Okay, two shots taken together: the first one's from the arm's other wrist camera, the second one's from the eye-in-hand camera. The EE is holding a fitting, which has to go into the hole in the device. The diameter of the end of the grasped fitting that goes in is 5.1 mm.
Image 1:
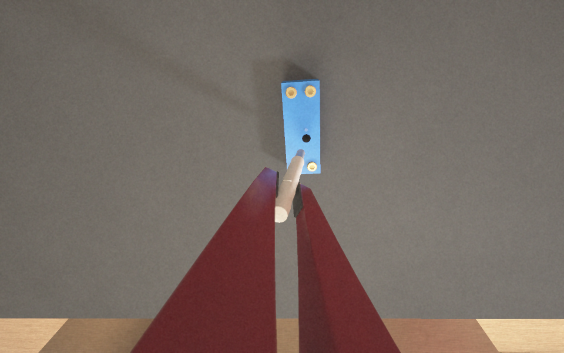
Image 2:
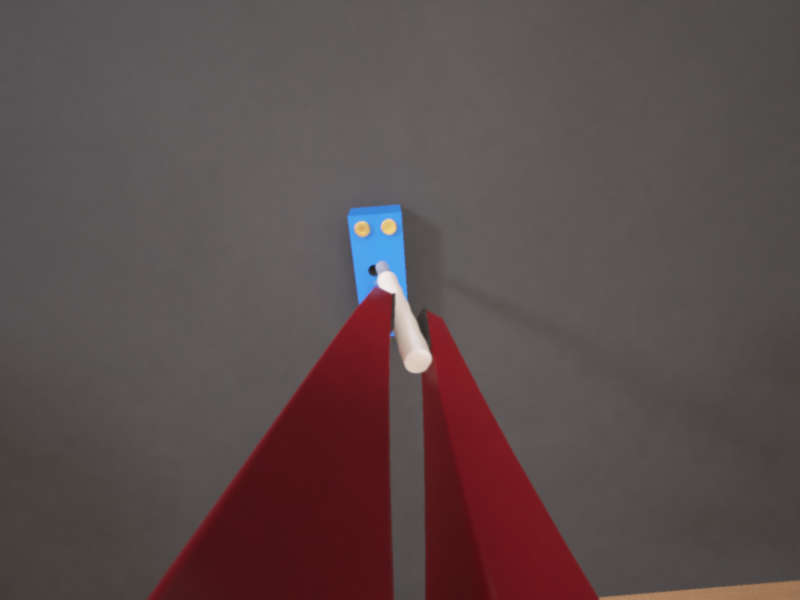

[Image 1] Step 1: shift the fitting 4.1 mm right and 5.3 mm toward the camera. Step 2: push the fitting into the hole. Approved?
Not yet. Swing the fitting's back end 8 degrees right, pivoting on its leading end. Then make that move, and slide it straight in.
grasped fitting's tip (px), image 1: [300, 153]
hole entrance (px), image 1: [306, 138]
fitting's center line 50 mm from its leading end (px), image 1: [286, 191]
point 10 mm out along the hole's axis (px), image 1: [306, 143]
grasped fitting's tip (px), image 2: [381, 266]
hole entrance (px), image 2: [374, 270]
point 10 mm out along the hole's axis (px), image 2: [373, 278]
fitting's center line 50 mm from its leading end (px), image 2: [404, 325]
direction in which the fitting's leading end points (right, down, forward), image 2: [-0.17, -0.42, 0.89]
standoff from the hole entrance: 11.3 mm
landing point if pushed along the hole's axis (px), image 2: [382, 258]
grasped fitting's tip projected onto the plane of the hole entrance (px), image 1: [300, 147]
